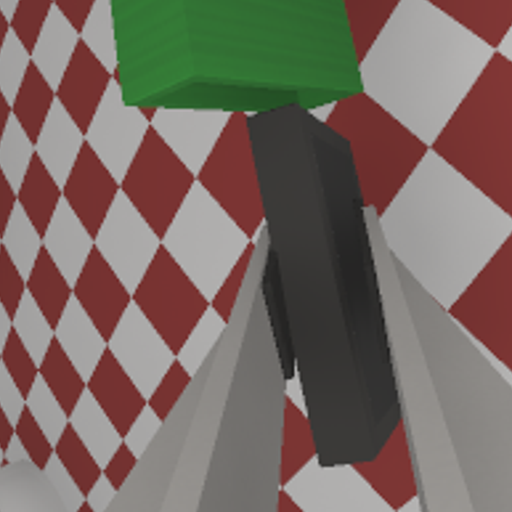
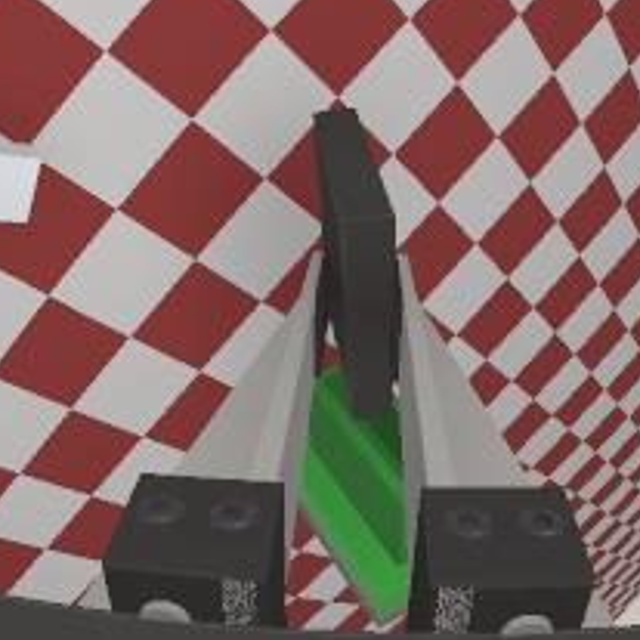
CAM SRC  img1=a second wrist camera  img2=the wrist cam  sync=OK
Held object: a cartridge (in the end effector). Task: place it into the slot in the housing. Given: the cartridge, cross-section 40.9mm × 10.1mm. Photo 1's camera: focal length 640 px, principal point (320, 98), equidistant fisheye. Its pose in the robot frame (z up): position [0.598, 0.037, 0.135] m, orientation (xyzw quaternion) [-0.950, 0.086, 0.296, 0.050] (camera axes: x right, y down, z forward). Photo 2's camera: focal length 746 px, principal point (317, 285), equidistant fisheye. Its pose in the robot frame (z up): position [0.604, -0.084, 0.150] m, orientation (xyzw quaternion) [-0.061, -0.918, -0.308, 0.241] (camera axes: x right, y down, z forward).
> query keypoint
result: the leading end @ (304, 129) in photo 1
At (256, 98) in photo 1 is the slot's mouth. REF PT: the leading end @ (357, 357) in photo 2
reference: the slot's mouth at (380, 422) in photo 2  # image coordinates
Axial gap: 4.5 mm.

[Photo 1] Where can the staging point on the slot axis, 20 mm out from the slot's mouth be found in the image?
(277, 205)

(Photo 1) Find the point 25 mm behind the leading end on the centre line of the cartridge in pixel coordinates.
(329, 245)

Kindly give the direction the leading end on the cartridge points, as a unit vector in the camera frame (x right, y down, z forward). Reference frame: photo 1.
[-0.21, -0.93, 0.29]

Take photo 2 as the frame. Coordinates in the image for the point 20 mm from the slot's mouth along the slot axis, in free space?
(382, 367)

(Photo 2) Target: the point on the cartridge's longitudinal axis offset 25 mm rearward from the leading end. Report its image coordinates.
(355, 292)

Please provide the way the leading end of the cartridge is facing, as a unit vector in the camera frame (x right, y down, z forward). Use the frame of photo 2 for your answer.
[0.06, 0.71, 0.70]

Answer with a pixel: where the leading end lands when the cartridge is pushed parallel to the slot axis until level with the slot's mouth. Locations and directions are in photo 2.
(357, 369)

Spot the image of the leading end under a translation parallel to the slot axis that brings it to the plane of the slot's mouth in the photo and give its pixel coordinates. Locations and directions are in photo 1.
(299, 108)

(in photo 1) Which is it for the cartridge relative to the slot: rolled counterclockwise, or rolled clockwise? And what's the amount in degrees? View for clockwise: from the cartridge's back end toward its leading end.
21° clockwise

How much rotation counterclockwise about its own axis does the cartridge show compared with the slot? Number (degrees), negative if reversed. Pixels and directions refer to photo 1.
-21

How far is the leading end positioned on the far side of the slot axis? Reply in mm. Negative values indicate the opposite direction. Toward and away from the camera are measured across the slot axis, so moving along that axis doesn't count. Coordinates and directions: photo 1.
18

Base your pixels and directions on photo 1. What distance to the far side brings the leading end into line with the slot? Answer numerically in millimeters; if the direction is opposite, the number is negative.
-18

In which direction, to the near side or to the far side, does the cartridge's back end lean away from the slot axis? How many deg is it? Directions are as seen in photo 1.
6° to the near side

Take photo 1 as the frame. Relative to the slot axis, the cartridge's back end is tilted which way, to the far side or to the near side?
Near side

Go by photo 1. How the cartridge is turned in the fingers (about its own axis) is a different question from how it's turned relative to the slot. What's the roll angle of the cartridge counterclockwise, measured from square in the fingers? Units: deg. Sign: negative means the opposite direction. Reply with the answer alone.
12

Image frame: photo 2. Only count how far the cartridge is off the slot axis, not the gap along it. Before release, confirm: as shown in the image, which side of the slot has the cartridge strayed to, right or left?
Left

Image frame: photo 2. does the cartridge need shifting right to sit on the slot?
yes
